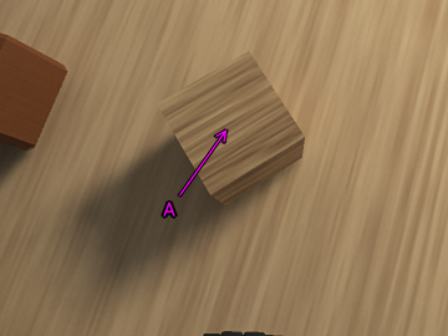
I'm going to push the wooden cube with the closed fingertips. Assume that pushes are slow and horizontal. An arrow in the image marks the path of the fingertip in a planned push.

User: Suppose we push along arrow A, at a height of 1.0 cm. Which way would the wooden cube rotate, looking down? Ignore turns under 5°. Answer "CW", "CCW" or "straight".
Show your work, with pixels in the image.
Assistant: The push goes from (180, 195) to (225, 131).
In the image, it goes mostly up.
The center of mass is at (236, 133). Projected to the push's height, it's at (239, 140).
The push's line passes left of the center of mass.
Pushing up, left of the center of mass, turns it clockwise.
Answer: CW
